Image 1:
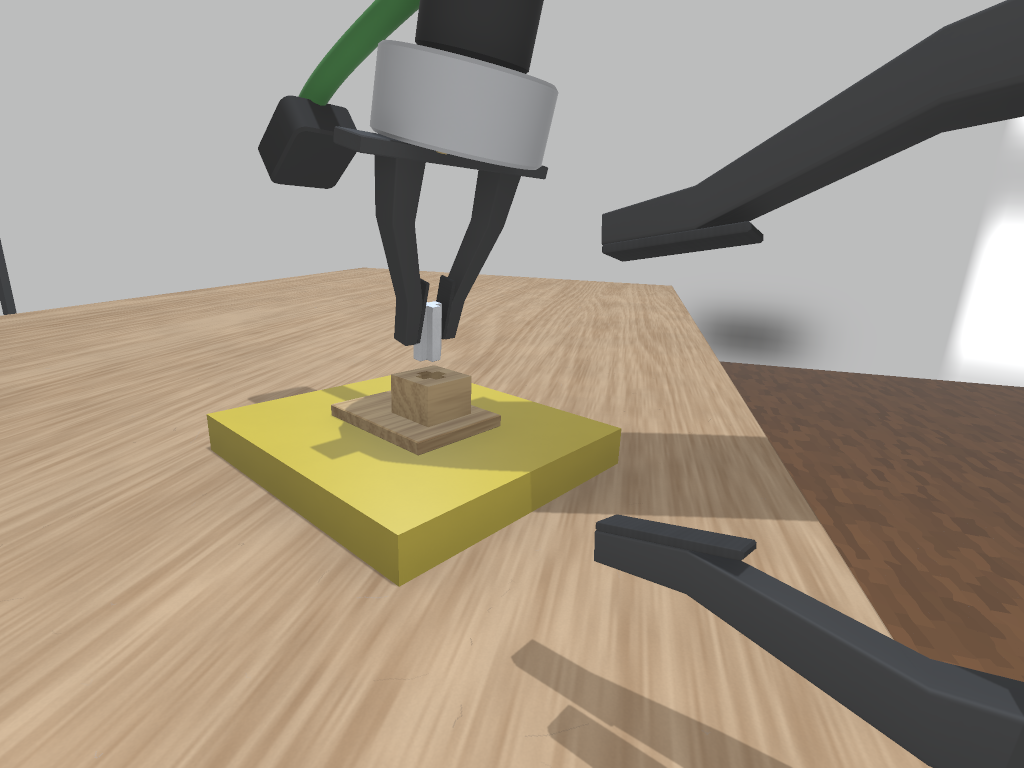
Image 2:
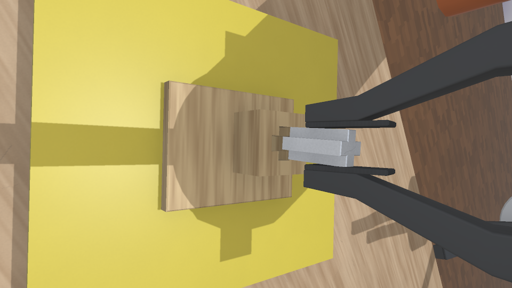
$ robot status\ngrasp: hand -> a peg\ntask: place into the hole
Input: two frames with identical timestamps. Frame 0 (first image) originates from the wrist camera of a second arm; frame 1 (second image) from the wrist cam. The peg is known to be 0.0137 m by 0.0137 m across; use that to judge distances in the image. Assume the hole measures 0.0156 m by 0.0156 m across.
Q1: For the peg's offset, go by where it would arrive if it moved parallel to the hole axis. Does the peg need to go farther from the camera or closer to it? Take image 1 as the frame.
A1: Closer to the camera, by 2.5 mm.

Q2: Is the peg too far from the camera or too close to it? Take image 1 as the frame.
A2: Too far from the camera, by 2.5 mm.

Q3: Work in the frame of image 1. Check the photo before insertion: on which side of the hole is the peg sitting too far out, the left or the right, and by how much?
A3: The left, 1.9 mm

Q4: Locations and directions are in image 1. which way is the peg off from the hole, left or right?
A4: left

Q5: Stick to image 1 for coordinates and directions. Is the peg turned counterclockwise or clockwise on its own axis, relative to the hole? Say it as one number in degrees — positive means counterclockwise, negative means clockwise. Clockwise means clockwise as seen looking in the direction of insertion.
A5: 0

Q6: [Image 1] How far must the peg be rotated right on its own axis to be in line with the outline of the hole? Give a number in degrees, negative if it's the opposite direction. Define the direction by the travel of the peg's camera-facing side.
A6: 0

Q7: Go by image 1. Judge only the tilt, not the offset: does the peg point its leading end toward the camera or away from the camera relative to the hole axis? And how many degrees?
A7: Away, 6°

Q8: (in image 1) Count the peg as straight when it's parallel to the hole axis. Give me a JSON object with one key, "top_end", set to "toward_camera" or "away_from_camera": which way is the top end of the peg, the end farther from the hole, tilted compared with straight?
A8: {"top_end": "toward_camera"}

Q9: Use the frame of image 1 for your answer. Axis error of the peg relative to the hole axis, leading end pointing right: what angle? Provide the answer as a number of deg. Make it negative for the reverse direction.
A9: -1

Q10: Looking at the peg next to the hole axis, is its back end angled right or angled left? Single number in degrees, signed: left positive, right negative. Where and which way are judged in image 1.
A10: -1
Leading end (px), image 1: x=427, y=357
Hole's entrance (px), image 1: x=431, y=375
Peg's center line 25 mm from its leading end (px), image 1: x=427, y=309
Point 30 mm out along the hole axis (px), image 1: x=431, y=316
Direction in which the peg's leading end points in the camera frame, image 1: [-0.06, 0.92, 0.38]
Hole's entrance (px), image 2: x=284, y=143
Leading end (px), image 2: x=292, y=143
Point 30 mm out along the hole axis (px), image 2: x=338, y=144
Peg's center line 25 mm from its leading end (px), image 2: x=344, y=147
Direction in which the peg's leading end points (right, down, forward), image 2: [-0.67, -0.07, 0.74]
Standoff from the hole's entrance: 8.6 mm
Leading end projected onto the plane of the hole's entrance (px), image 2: x=279, y=143
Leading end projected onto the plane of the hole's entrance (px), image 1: x=427, y=373

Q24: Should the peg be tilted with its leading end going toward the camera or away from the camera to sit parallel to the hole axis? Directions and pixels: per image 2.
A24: Away
